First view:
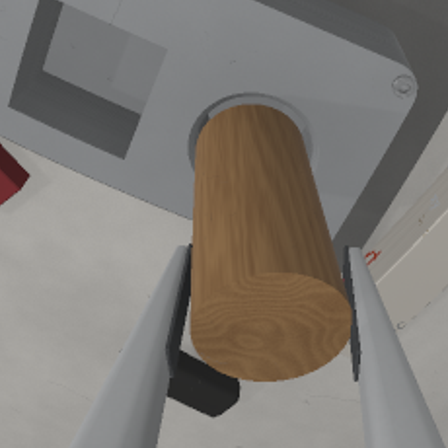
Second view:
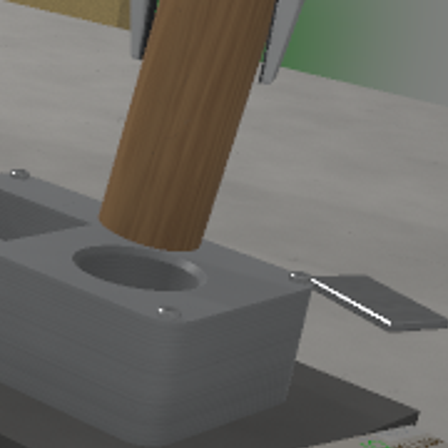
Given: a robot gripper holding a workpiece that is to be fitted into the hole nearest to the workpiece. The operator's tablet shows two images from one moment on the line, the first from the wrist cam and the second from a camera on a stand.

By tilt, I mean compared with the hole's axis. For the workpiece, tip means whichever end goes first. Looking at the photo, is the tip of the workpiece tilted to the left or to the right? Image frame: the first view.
To the left.

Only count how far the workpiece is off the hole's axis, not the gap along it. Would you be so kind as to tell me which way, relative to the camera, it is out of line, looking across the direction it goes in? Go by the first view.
Toward the camera

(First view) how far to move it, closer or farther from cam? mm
farther, 5 mm
